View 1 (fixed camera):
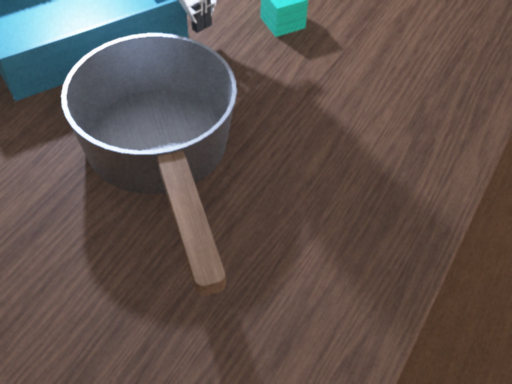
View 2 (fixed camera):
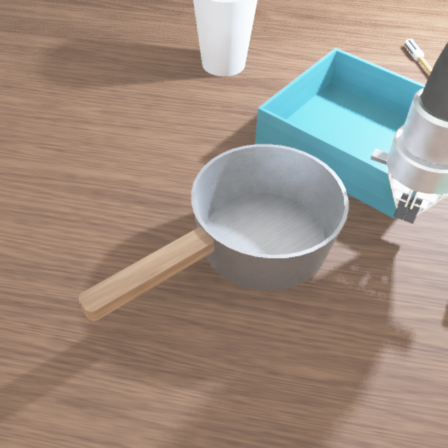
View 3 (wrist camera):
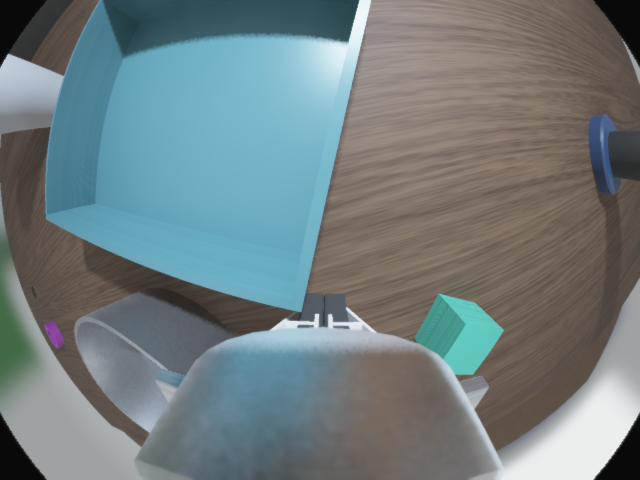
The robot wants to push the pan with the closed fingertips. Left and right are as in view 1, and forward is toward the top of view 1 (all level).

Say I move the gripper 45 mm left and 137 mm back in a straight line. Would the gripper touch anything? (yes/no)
yes
